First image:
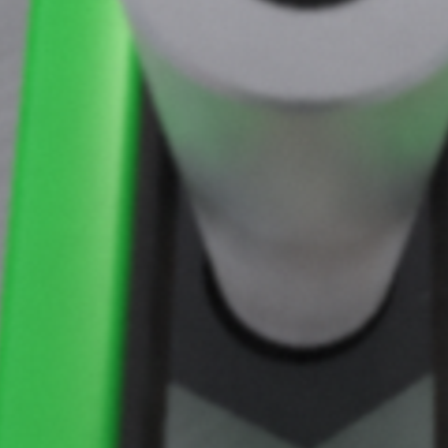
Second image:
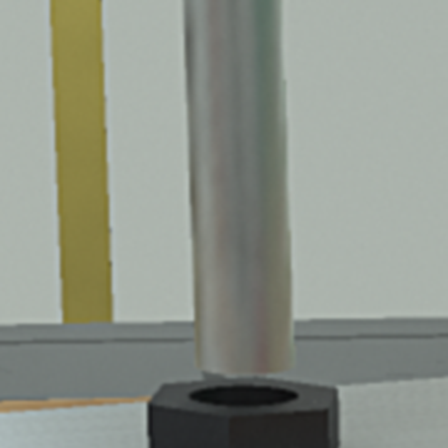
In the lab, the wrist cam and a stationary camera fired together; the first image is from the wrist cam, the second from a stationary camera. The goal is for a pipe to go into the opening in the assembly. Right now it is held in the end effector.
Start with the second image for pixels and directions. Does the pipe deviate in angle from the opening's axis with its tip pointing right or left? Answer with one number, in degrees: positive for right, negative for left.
0
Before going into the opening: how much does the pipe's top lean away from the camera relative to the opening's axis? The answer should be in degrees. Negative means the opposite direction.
0
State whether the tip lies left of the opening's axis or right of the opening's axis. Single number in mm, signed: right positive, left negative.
0
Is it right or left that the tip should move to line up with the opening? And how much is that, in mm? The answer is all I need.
0 mm
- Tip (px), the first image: [304, 257]
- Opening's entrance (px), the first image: [299, 267]
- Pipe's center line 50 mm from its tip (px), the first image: [306, 128]
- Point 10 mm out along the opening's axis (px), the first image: [300, 249]
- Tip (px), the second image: [245, 365]
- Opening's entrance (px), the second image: [242, 395]
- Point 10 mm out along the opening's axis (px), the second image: [239, 300]
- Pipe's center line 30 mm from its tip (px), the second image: [235, 77]
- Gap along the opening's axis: 3 mm
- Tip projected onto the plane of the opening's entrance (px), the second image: [246, 395]
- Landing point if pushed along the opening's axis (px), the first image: [304, 262]
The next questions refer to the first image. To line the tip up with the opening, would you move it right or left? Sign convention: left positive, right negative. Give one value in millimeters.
0
